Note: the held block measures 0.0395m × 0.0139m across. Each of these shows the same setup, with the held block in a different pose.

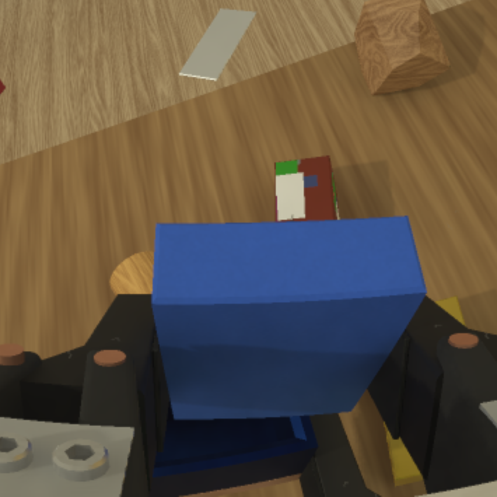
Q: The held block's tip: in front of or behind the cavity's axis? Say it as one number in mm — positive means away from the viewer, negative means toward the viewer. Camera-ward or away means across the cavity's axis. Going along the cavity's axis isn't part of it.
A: +4.8
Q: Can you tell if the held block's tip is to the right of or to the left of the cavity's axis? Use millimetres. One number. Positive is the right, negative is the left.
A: +13.9
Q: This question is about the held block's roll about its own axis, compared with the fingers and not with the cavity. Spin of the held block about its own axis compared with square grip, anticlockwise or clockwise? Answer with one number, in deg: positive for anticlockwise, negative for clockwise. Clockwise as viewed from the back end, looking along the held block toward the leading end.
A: 0
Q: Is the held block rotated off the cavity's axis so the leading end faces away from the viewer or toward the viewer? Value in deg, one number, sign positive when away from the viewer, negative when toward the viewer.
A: +3

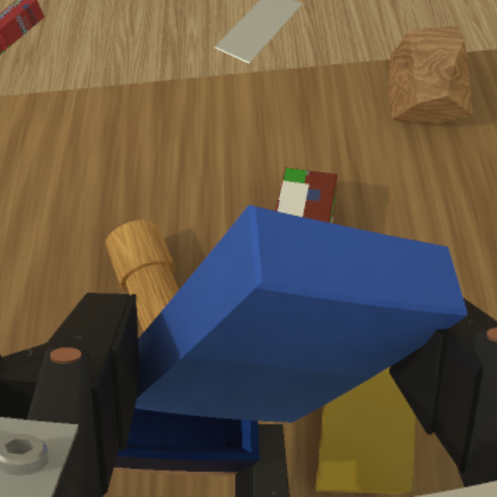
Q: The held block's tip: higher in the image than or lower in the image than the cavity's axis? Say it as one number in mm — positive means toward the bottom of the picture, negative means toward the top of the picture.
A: +1.8
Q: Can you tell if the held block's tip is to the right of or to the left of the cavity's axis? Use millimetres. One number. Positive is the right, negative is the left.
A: +7.2
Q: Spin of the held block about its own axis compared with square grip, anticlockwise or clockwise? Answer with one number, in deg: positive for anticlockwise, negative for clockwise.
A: +1
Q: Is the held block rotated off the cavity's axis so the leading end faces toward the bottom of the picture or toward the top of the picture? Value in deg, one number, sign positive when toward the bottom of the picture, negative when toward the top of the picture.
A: +4

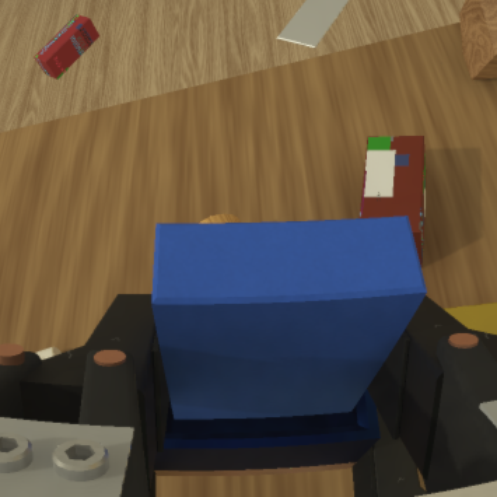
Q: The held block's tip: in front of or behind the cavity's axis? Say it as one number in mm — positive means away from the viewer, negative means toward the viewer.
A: 0.0
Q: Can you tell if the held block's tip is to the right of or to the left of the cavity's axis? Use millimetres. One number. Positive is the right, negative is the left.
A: 0.0
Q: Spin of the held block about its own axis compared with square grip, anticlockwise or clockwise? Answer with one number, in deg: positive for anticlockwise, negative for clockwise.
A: 0
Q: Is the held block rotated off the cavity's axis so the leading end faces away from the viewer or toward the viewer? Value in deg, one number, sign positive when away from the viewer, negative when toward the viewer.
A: 0

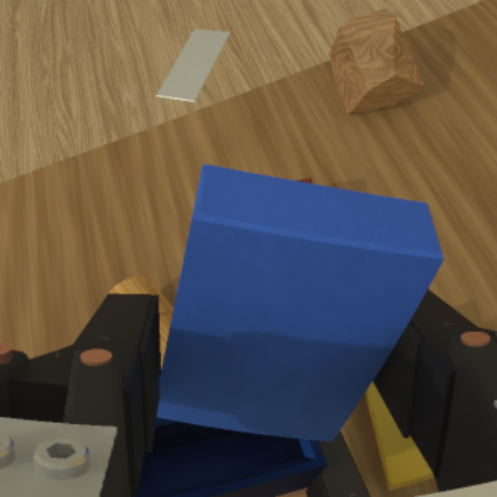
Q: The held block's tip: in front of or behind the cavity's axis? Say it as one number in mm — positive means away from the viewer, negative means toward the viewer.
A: +2.0
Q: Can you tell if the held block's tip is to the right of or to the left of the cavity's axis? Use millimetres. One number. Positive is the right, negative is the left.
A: +5.1
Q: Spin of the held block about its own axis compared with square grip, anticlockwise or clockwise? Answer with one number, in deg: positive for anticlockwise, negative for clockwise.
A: -6
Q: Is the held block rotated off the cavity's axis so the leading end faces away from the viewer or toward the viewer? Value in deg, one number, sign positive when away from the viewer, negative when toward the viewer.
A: -11

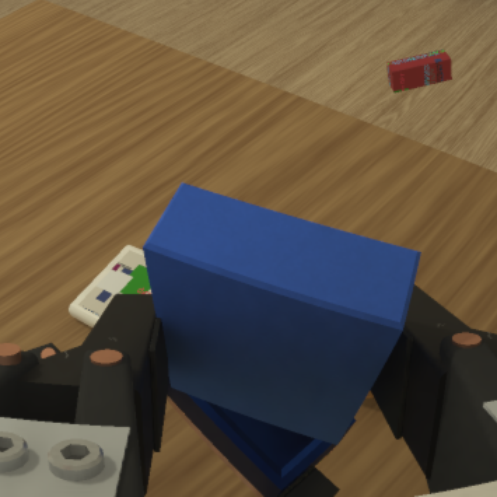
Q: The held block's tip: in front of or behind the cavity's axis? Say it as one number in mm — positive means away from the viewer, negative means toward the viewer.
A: -8.1
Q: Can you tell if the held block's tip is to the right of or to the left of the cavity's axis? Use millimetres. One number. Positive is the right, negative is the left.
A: +3.6
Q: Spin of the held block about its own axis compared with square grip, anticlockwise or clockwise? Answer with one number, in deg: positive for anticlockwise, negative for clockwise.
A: -24
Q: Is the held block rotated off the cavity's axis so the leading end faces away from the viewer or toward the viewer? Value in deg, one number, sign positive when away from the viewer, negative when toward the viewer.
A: -2
